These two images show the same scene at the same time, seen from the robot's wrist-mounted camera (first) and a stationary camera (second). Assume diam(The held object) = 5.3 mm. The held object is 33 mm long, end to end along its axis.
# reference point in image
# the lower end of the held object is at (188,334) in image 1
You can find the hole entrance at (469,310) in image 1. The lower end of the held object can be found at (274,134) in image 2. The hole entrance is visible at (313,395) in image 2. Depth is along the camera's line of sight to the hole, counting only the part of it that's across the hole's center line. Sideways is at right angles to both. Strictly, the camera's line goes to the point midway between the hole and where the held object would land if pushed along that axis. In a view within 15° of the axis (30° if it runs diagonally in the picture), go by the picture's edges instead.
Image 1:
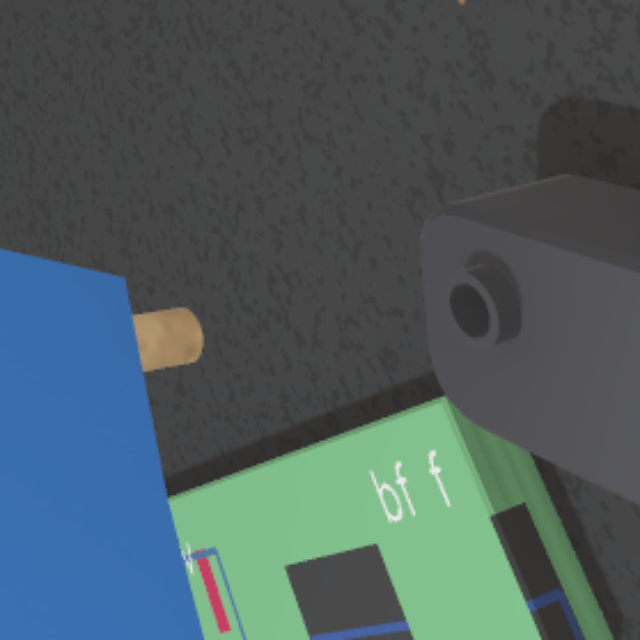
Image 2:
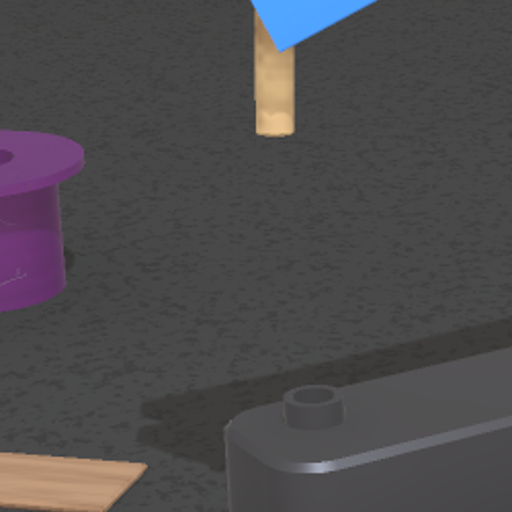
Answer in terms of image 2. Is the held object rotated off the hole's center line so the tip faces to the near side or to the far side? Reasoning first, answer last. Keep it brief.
Tip at (274,134)
10 mm back along its center line: (274,61)
If it were straight, that would be at (271,63)
The difference has a component of 2.7 px to the far side
At about 1.7 px/mm, that's 2.7 / 1.7 = 1.6 mm
Its back end leans asin(1.6 / 10) = 9° that way, so its tip points to the near side
Final answer: near side

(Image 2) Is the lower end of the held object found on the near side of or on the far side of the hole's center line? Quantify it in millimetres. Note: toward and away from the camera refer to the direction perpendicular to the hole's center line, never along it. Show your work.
Image 2: tip at (274,134), hole at (313,395)
Image 1: tip at (188,334), hole at (469,310)
Let g be the gap along the axis, d the offset away from image 2's camera, and s the offset to the right in image 2
s ≈ -3.5 mm
In image 2 it looks 36.1 mm out along the axis: 0.93 g + 0.36 d = 36.1
In image 1 it looks 27.4 mm out along the axis: 0.76 g - 0.52 d - 0.39 s = 27.4
Solving: g = 37.2 mm, d = 4.3 mm
Final answer: 4.3 mm to the far side

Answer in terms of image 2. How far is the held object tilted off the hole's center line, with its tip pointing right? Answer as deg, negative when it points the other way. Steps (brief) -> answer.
Tip at (274,134)
10 mm back along its center line: (274,61)
If it were straight, that would be at (271,63)
The difference has a component of 3.3 px right
At about 7.35 px/mm, that's 3.3 / 7.35 = 0.4 mm
Its back end leans asin(0.4 / 10) = 2° that way, so its tip points left
Final answer: -2
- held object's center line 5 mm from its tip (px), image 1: (150,341)
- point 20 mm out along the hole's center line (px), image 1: (331,352)
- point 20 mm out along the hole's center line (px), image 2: (306,260)
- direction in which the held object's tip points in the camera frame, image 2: [-0.01, 0.99, 0.17]
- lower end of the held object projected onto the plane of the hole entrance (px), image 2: (288,386)
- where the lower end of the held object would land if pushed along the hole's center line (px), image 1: (457,260)
